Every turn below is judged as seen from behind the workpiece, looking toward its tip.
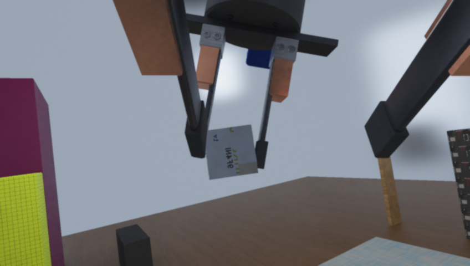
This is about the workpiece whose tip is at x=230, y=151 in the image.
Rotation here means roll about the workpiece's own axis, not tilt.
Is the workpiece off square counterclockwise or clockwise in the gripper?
clockwise
